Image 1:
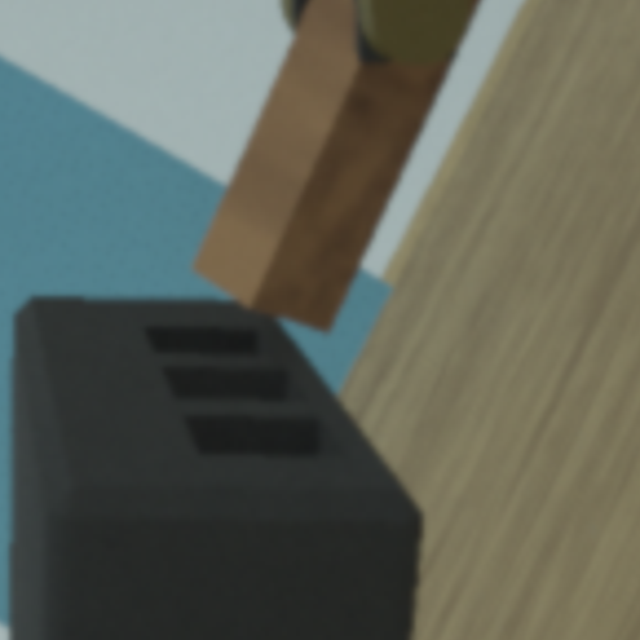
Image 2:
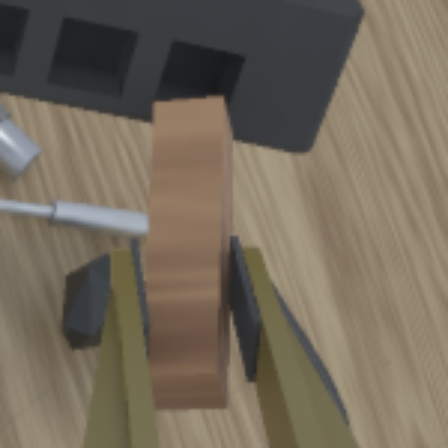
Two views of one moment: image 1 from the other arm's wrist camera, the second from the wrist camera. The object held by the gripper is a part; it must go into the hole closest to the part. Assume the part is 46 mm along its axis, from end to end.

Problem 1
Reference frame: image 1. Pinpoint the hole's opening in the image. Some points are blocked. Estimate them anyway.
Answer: (208, 340)
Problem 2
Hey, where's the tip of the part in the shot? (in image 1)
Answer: (259, 301)
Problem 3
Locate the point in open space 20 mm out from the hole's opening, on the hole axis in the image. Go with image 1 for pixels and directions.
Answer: (215, 134)
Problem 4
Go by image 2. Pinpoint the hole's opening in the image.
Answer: (199, 80)
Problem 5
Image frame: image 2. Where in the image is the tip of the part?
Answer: (194, 120)
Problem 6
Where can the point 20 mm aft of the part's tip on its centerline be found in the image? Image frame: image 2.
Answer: (190, 230)
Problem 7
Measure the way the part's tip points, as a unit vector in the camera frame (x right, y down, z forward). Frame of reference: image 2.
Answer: [0.10, -0.86, 0.50]
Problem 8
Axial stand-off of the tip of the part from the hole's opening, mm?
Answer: 3.9 mm
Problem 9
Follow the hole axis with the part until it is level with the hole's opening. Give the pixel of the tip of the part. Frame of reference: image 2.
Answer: (192, 107)
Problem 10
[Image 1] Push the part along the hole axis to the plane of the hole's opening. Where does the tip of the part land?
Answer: (258, 340)
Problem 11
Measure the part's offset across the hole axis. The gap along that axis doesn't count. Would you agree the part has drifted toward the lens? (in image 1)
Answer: No
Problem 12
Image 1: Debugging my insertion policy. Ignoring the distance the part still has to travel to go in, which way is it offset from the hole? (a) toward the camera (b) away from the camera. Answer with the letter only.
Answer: b
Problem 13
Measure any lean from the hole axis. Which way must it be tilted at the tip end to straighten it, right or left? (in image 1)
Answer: right
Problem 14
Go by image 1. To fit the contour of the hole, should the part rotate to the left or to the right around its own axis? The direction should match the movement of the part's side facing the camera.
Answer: Left
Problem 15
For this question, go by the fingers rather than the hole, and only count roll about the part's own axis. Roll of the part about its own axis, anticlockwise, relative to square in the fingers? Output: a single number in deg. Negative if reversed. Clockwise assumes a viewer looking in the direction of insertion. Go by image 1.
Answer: 15
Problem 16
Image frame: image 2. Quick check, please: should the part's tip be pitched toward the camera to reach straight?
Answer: No
